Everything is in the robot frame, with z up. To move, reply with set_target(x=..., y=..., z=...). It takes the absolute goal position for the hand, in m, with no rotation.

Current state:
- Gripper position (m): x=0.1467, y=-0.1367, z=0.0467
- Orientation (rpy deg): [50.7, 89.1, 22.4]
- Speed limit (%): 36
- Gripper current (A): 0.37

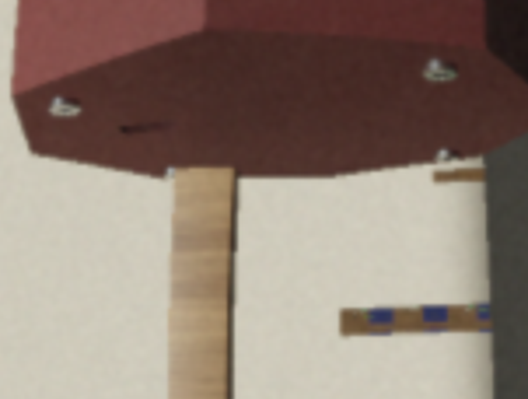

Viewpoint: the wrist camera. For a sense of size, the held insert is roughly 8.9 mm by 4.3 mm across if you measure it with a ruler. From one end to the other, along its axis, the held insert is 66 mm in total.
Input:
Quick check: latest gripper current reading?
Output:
0.37 A
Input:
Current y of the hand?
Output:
-0.1367 m
